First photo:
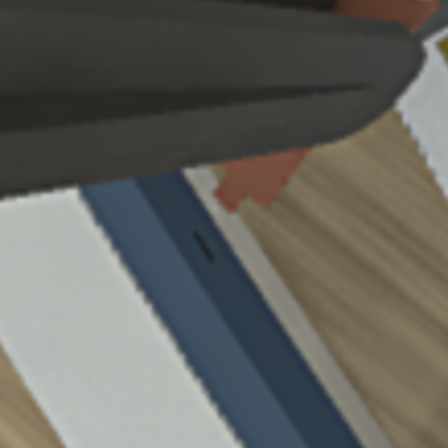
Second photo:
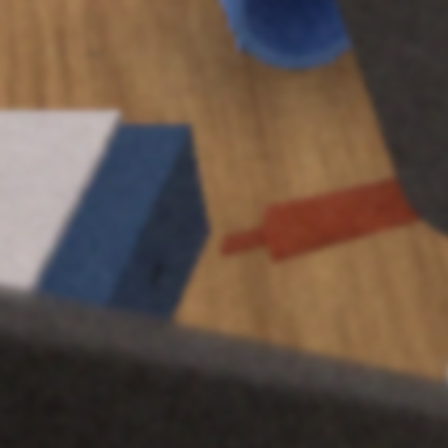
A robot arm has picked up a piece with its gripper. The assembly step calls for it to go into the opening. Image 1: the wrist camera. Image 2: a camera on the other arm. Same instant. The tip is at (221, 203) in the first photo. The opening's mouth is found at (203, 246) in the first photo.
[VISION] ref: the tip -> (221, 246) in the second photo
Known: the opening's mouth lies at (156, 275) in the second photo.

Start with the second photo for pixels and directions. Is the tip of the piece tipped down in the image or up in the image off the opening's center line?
down

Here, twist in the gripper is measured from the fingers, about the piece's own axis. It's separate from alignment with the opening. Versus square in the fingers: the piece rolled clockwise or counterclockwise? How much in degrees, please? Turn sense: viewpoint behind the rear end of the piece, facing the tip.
Hard to tell from this view: somewhere between 18.0 deg clockwise and 20.0 deg counterclockwise. I'd look again from closer, or from another side.

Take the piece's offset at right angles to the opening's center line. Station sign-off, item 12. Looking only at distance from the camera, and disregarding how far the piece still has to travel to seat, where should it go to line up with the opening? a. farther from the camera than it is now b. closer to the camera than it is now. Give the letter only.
b

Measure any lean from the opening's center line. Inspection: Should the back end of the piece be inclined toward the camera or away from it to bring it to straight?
The back end should be inclined 6.4° toward the camera.

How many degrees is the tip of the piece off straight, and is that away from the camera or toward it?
6.4°, toward the camera

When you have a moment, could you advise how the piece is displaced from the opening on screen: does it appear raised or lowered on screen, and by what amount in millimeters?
Raised, 2.6 mm

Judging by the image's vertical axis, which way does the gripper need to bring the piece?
Down

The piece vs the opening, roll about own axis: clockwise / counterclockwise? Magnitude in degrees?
Hard to tell from this view: somewhere between 38.0 deg clockwise and 1.0 deg counterclockwise. A closer look or another angle would help.

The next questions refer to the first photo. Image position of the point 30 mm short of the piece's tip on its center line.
(368, 23)

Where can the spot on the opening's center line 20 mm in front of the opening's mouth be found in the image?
(329, 160)

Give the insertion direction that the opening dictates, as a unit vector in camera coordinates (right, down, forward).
[-0.77, 0.55, 0.32]

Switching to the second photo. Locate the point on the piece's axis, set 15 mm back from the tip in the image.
(374, 207)

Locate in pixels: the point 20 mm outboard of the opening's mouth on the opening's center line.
(362, 275)

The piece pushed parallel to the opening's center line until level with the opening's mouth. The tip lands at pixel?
(161, 246)

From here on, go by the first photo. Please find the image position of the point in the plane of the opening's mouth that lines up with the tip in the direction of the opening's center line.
(186, 228)

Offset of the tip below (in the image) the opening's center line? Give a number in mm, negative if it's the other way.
-3.0

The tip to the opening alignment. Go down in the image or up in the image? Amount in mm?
down, 3.0 mm
